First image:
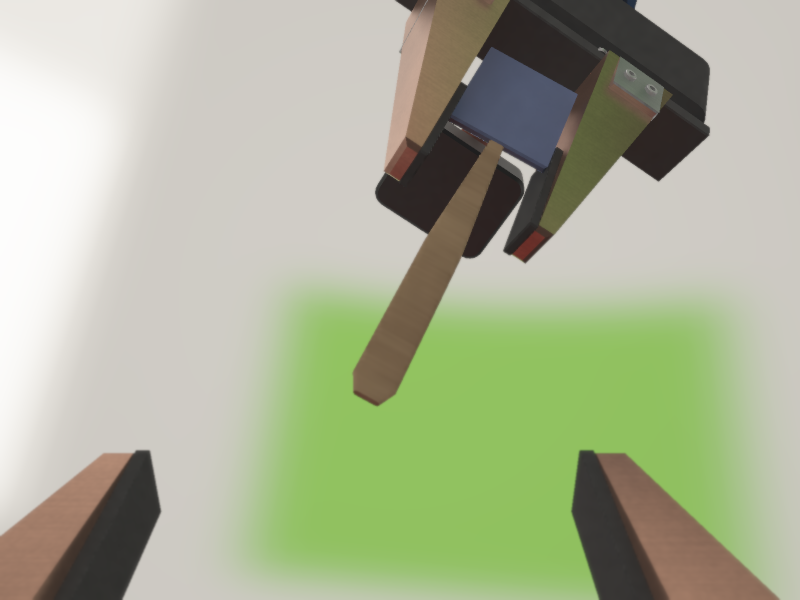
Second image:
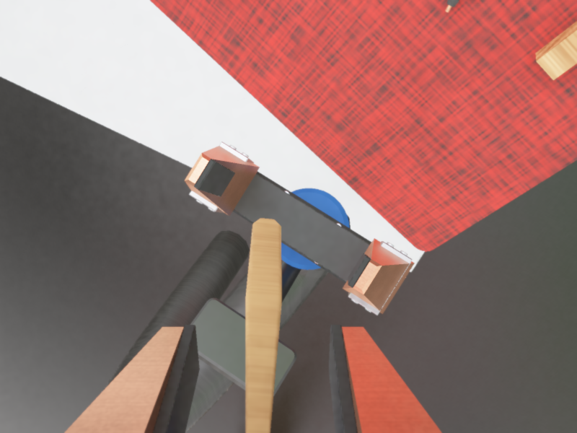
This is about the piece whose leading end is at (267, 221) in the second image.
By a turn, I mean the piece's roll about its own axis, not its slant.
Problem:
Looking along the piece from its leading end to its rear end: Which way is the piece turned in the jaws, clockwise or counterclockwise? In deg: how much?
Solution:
7° counterclockwise
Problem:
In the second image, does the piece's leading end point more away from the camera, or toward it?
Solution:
away
